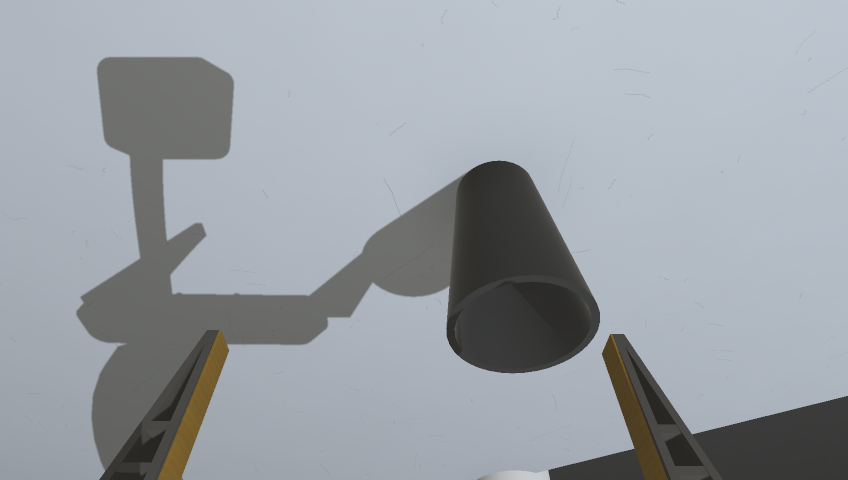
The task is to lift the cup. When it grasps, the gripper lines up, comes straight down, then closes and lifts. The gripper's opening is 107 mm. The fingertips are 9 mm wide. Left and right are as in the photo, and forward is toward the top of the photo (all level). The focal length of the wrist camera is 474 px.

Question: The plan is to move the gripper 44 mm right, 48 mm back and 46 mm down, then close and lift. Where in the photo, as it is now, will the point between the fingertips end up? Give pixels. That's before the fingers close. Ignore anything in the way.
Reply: [523, 324]

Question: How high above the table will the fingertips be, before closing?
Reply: 94 mm

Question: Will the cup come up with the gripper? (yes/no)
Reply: yes
